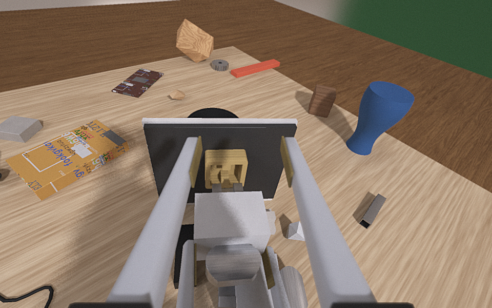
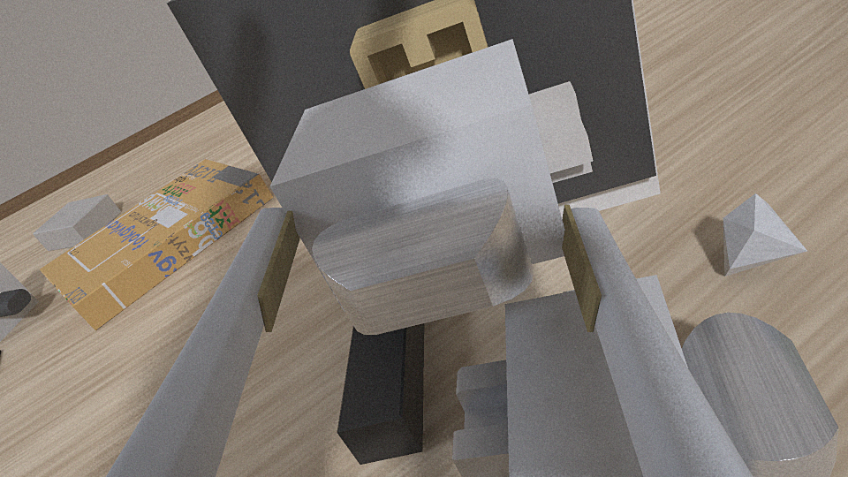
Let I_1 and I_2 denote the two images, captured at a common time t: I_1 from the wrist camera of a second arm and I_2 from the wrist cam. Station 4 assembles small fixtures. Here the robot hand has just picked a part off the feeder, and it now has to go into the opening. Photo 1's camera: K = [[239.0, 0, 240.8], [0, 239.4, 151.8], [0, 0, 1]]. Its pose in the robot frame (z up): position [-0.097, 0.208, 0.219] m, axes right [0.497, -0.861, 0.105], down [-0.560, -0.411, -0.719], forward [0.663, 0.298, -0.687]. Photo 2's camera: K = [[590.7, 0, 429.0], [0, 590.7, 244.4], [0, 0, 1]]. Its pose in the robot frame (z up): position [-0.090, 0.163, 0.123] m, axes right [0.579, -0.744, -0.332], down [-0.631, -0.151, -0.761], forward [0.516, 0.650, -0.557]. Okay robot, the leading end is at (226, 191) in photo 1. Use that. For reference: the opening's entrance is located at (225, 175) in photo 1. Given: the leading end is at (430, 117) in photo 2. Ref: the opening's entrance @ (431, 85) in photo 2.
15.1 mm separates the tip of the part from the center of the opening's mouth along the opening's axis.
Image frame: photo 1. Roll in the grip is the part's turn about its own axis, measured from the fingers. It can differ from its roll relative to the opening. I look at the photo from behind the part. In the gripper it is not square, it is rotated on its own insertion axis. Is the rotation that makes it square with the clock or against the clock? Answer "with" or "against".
with

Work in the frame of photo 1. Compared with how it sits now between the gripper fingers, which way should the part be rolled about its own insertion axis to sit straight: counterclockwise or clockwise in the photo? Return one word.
clockwise

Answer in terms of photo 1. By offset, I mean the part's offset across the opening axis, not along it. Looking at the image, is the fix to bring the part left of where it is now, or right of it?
The fix is to bring it right.

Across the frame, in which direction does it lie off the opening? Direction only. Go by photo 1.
left

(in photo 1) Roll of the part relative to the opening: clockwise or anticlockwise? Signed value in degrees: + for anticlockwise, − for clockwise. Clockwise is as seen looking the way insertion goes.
0

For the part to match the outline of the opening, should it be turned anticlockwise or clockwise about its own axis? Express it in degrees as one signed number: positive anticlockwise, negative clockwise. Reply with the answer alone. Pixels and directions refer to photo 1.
0

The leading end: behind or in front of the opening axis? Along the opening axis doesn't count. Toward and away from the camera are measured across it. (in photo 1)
behind

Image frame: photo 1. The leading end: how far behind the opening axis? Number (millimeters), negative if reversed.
1.9

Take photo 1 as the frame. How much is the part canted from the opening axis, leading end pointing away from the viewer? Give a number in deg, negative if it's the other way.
0
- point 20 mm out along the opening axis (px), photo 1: (228, 195)
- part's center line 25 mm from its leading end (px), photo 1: (228, 220)
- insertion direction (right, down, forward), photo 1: [-0.14, -0.69, 0.71]
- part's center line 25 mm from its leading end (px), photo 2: (428, 167)
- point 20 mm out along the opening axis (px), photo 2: (431, 117)
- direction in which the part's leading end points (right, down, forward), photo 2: [0.02, -0.60, 0.80]
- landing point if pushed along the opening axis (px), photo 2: (430, 93)
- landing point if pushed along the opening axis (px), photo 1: (224, 177)
